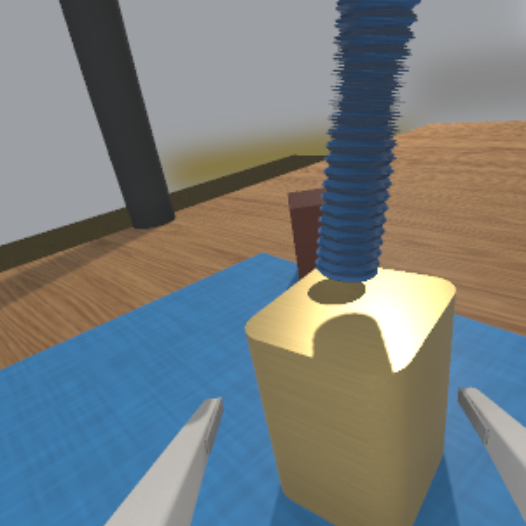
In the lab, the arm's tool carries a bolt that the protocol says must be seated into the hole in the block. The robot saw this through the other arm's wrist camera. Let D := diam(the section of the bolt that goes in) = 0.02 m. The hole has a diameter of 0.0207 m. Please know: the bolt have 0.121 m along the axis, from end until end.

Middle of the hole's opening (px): (336,290)
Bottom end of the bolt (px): (346,270)
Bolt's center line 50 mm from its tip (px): (367,90)
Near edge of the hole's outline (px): (337,305)
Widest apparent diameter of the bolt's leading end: 58 px
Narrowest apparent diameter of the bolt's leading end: 23 px
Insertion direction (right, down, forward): [0.12, 0.87, 0.49]
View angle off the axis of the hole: 62°
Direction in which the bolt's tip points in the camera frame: [-0.05, 0.88, 0.47]
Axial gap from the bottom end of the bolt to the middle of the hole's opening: 12.4 mm
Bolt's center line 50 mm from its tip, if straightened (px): (333,91)
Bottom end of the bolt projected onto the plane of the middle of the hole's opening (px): (349,304)
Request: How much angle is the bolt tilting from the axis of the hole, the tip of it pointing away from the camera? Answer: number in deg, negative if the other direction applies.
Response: -2
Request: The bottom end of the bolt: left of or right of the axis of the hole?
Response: Right
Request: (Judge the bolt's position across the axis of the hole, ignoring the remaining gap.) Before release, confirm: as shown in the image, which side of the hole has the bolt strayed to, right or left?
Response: Right
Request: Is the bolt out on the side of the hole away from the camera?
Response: No
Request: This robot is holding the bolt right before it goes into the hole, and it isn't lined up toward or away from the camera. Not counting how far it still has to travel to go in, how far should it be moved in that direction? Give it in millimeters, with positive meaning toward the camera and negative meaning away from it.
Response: -10.4 mm
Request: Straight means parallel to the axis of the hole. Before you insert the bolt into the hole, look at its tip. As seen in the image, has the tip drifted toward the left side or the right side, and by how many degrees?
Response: The left side, 10 degrees
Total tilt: 10°
